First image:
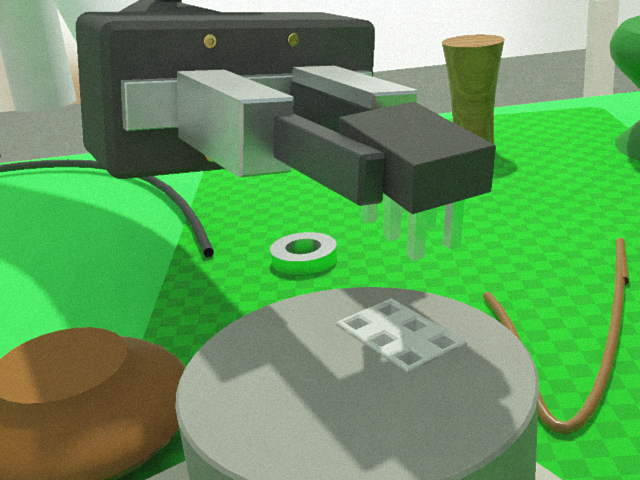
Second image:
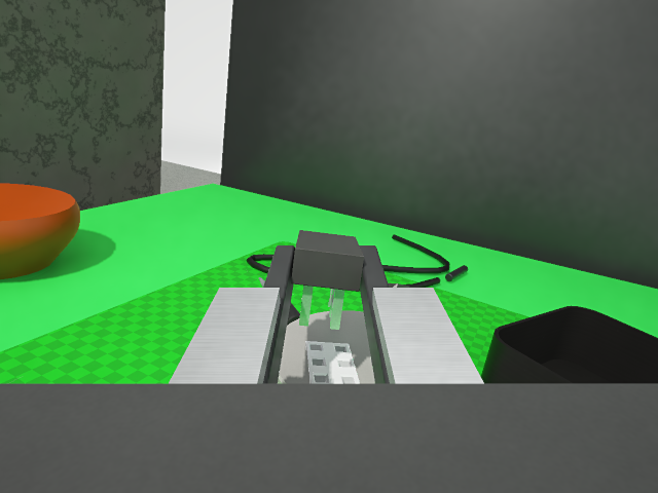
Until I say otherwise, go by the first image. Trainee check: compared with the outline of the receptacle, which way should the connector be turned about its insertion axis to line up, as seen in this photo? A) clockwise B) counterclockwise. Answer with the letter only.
B
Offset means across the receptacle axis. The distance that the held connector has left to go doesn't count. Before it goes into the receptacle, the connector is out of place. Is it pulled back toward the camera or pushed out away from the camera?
Pushed out
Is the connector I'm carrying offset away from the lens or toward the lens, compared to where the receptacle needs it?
It's offset away from the lens.
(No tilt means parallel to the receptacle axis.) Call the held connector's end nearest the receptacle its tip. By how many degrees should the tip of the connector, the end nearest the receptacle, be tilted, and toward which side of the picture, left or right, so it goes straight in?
4° to the right
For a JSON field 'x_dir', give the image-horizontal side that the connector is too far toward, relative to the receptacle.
right
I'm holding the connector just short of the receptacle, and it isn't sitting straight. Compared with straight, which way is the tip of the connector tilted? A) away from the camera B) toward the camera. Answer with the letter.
A
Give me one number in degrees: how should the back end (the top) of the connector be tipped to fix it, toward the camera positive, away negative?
-5°
